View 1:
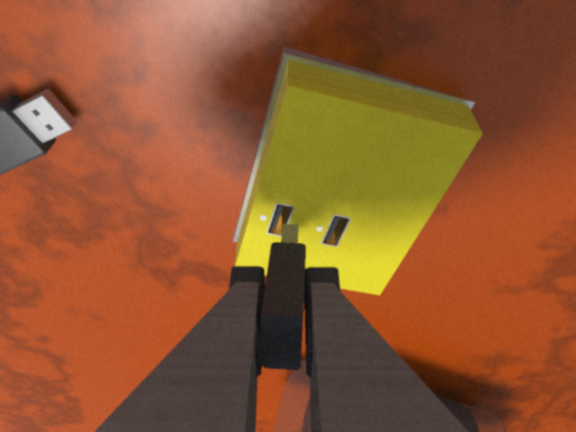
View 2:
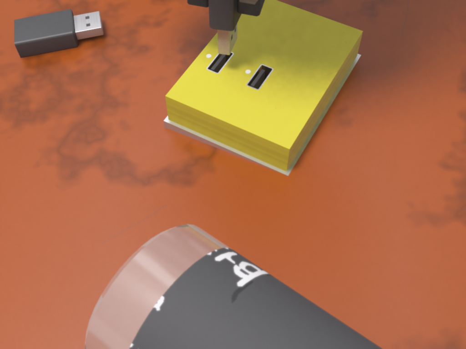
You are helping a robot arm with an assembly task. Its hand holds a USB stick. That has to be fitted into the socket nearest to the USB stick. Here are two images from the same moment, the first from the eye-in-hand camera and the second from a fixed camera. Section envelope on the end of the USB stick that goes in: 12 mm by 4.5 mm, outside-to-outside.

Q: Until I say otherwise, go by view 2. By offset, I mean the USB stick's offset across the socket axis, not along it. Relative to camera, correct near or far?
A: Far

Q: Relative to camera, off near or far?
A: Near

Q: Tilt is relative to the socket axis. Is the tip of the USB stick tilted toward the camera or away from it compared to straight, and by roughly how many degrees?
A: Toward the camera, 9.5°

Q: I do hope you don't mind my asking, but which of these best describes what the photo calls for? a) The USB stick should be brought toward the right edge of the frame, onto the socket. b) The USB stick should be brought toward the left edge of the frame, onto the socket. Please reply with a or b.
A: b

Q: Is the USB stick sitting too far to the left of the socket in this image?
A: No

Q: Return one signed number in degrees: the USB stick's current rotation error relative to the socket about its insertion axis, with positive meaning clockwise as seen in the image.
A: -14.3

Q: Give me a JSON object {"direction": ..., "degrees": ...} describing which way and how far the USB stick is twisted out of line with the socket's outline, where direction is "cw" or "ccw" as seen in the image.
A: {"direction": "ccw", "degrees": 14.3}
